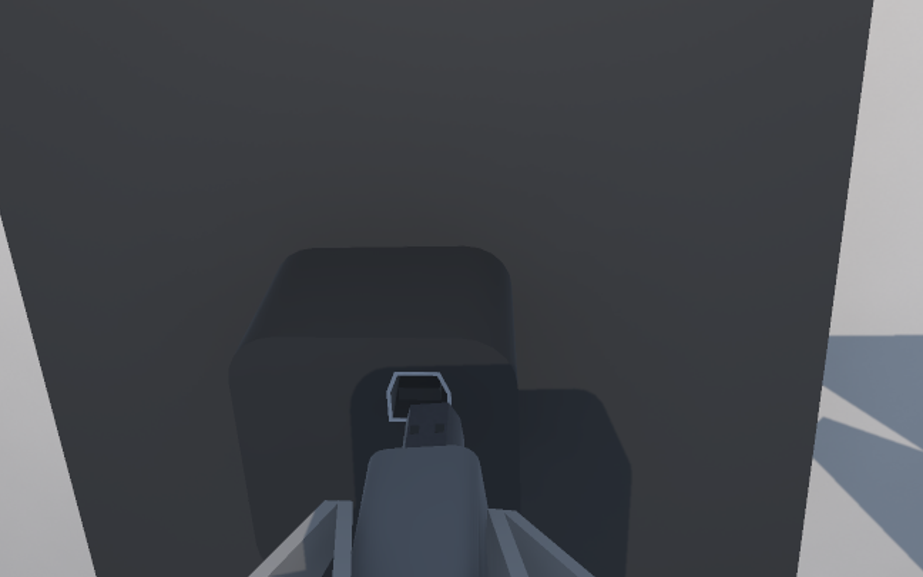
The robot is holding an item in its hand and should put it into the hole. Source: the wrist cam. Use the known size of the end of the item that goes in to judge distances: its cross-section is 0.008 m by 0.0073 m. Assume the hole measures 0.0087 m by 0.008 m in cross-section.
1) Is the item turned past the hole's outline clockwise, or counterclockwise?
counterclockwise

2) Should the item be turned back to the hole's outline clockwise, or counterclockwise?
clockwise

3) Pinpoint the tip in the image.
[433, 422]

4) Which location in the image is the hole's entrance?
[418, 397]

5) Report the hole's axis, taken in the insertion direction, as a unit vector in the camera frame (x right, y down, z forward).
[0.15, -0.35, 0.92]

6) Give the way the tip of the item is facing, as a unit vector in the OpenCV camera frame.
[0.15, -0.38, 0.91]

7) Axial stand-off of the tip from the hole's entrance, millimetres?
5 mm

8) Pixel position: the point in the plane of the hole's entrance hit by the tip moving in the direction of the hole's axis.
[435, 400]

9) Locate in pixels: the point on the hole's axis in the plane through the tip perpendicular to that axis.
[416, 419]
